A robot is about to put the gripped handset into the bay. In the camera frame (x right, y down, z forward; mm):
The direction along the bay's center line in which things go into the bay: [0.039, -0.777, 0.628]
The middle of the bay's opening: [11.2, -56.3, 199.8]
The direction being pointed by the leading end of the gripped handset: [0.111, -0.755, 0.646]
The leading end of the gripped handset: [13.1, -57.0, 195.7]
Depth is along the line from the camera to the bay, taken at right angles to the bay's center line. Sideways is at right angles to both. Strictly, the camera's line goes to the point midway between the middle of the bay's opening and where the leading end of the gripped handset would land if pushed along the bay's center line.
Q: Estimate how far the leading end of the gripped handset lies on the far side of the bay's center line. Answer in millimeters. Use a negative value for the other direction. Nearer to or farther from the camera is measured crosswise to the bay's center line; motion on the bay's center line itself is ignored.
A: -4

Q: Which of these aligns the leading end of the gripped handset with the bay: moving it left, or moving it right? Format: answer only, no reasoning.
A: left

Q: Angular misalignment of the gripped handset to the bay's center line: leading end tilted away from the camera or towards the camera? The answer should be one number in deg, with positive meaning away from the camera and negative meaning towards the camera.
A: 2

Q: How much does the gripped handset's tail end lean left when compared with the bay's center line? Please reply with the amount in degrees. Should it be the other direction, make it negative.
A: 4
